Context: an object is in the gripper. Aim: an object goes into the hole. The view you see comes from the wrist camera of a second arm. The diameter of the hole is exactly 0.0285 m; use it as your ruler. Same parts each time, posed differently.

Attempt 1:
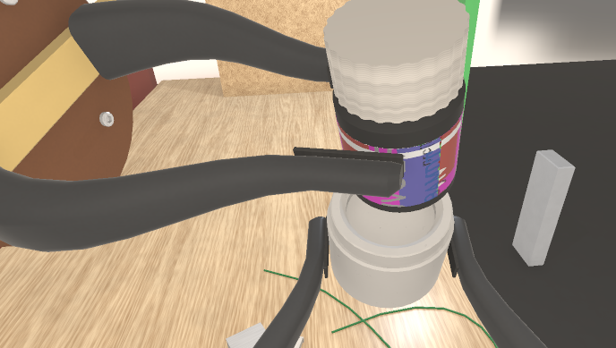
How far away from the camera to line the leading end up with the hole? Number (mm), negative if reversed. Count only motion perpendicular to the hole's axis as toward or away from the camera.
7.6

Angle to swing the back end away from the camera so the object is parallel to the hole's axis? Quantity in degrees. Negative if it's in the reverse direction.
2

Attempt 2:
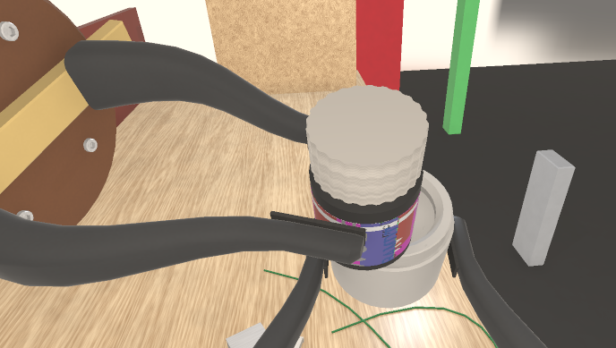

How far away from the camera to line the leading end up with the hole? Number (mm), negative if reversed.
13.5

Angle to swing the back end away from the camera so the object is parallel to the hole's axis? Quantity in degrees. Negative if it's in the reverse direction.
0

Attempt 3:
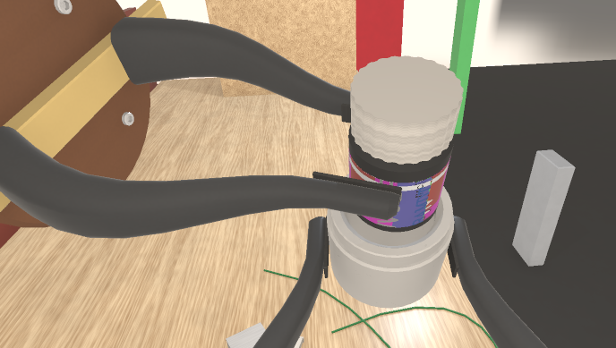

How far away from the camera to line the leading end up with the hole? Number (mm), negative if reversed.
-0.1

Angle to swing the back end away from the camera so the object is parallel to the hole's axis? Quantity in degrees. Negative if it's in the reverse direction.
0

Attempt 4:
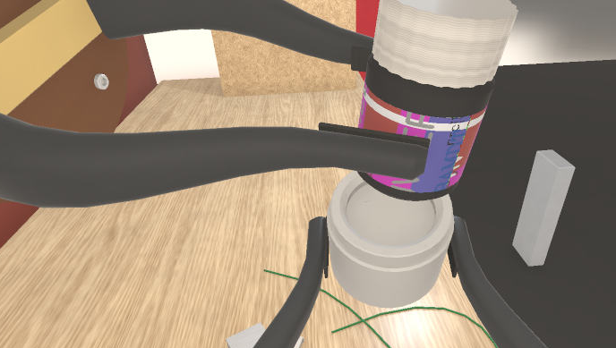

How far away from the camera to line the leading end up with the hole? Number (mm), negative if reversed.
7.4

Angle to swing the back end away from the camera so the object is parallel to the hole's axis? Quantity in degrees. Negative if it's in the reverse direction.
-11

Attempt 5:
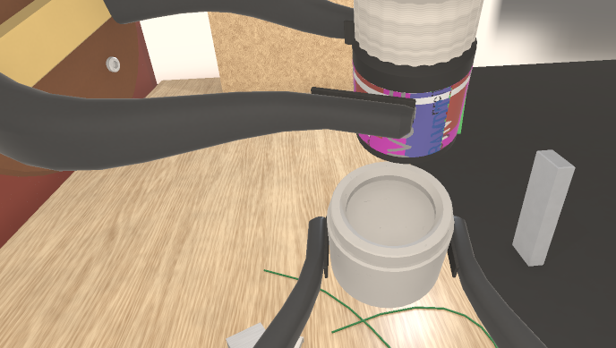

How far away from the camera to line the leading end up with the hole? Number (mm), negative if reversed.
-5.5

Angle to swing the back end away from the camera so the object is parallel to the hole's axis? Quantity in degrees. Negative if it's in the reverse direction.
1

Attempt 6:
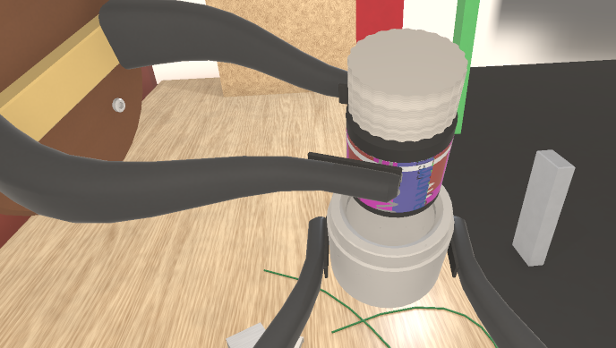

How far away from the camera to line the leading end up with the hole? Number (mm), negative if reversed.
0.0

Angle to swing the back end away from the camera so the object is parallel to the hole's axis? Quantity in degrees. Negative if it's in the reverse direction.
0

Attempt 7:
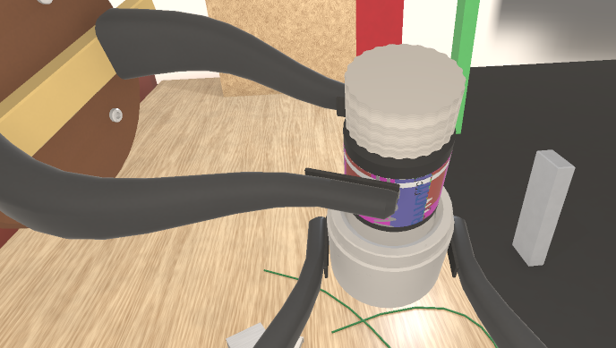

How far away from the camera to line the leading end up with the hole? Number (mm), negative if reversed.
3.6

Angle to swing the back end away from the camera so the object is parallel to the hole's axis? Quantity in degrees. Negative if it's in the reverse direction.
0

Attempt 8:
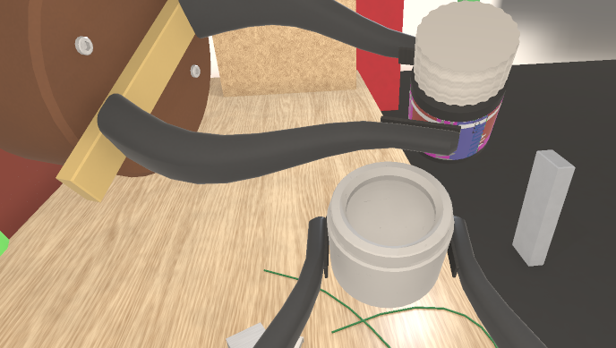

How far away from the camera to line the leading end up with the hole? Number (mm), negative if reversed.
-30.9

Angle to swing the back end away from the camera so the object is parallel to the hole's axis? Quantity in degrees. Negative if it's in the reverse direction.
12
